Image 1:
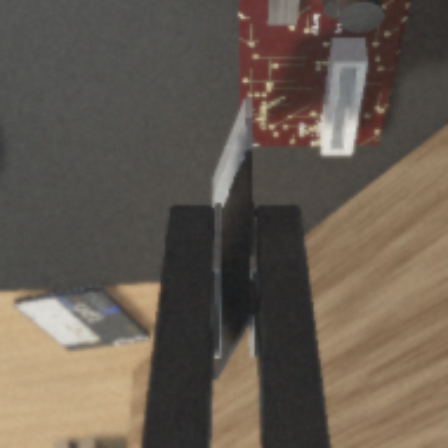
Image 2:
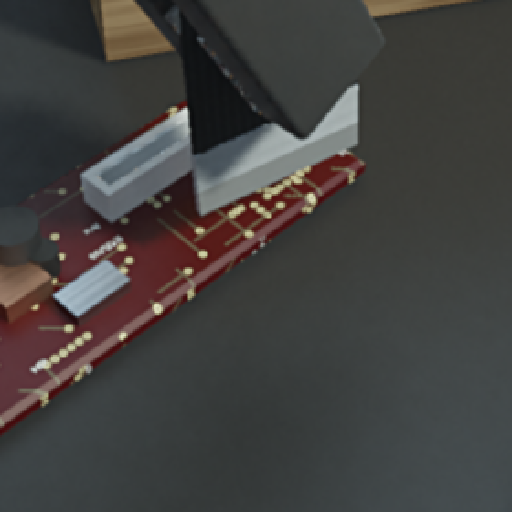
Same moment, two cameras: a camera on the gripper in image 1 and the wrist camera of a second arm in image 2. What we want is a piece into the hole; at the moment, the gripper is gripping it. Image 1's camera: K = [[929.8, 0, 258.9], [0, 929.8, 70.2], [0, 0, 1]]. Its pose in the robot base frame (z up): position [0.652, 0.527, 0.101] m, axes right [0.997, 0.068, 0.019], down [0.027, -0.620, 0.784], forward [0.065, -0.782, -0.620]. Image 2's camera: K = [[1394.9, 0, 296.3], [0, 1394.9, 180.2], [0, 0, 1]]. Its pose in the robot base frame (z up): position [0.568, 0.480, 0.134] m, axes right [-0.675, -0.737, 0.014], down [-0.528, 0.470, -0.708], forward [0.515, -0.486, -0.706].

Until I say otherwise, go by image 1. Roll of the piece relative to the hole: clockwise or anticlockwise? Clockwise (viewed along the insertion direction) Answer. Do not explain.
Clockwise
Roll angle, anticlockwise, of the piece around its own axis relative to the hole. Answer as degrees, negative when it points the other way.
-13.9
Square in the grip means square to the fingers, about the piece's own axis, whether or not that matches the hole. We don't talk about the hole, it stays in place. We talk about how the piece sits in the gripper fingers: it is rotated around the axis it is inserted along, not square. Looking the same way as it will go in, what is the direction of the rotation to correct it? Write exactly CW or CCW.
CCW
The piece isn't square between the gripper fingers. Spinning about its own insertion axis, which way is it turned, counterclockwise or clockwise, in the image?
clockwise
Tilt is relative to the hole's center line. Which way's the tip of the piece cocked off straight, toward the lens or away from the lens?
Away
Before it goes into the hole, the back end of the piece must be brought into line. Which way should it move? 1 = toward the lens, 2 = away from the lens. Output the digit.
2
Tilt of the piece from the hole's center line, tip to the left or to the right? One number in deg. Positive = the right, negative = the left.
-0.3
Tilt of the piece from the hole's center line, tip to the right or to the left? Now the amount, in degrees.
Left, 0.3°
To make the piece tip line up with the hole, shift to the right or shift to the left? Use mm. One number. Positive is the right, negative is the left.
19
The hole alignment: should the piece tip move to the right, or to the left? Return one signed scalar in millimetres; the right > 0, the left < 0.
19
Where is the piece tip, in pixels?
[232, 139]
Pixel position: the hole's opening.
[343, 111]
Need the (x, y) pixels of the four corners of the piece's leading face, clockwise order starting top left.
[245, 97], [252, 98], [220, 176], [213, 176]
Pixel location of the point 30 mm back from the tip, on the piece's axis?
[232, 304]
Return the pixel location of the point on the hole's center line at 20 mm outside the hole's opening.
[352, 214]
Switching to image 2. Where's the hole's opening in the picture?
[173, 134]
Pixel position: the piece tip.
[278, 176]
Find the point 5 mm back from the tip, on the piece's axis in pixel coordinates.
[277, 147]
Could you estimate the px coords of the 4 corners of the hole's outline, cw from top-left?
[97, 174], [231, 89], [244, 97], [109, 183]
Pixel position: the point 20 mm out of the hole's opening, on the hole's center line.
[165, 15]
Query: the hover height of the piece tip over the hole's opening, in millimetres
5 mm
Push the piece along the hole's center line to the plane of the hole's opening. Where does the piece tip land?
[278, 205]
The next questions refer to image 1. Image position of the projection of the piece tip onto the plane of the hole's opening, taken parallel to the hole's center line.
[231, 114]
